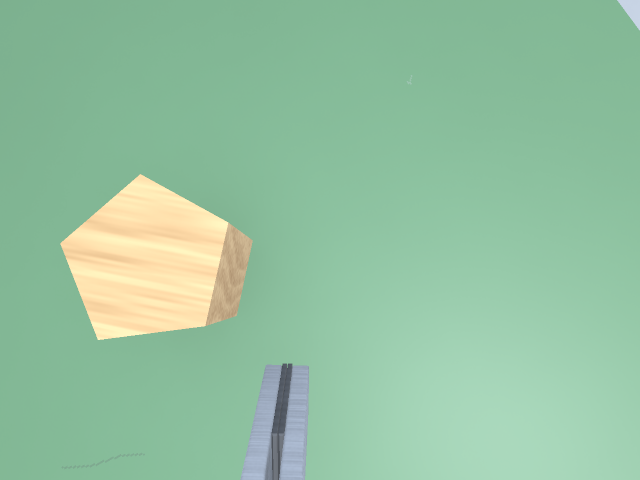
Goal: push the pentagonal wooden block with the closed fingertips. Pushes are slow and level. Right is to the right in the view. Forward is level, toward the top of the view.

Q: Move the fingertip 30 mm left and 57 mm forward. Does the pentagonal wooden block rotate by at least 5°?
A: Yes.
